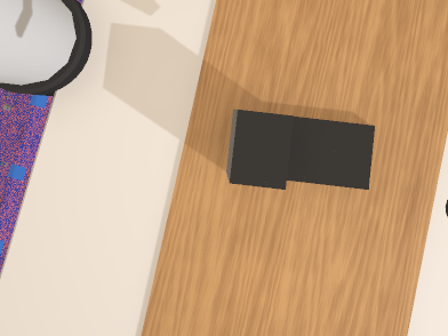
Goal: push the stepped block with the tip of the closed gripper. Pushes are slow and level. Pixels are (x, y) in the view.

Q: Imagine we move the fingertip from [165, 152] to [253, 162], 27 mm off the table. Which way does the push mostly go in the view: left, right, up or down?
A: right

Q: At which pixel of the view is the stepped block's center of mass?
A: [274, 147]

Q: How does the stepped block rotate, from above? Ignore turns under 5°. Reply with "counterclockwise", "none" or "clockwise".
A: counterclockwise
